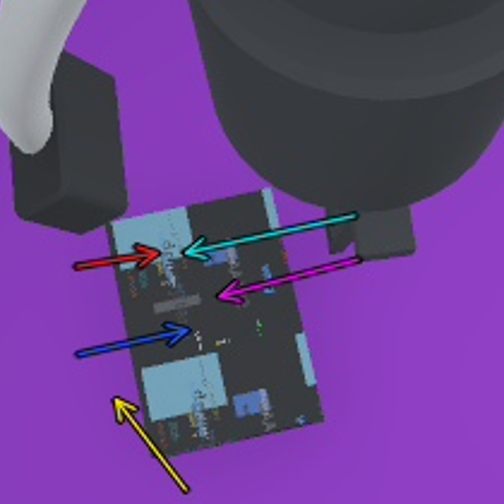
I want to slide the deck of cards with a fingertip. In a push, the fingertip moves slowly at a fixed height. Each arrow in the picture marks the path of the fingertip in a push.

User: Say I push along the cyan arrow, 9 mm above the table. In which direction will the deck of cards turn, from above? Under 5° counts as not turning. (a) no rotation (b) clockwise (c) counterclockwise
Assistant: c
